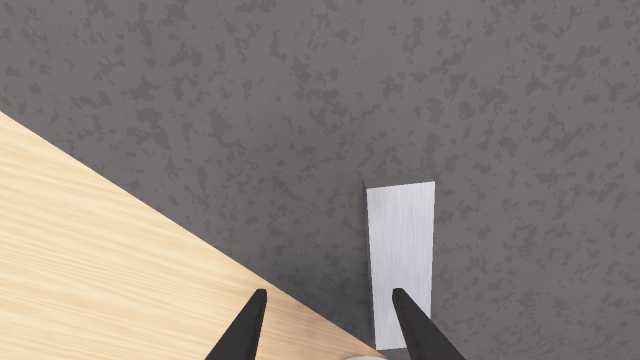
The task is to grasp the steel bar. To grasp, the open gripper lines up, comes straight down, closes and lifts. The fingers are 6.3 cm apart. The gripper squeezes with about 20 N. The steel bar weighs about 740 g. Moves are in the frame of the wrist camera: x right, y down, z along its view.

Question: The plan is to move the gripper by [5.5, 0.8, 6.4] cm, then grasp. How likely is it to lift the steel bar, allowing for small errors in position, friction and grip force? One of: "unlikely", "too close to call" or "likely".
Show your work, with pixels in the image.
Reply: Open fingertips: [358, 269] and [444, 268]
Their height above the table: 0.7 cm
Way in: clear.
The fingers overlap it by 1.0 cm from their tips.
Width at the pads: 4.2 cm
Once gripped, the pads press on it about 5° from head-on.
Weight: about 740 g
Center of mass: [398, 269], 0.1 cm horizontally from the middle of where it's gripped
The pads can hold that.
Answer: likely

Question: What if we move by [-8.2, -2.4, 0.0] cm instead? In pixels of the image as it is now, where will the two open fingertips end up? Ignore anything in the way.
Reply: [102, 247] and [228, 246]

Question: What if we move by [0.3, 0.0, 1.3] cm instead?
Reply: [276, 284] and [391, 284]

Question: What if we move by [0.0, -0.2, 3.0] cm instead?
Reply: [276, 270] and [379, 270]

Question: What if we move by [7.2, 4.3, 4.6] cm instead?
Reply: [387, 331] and [482, 330]
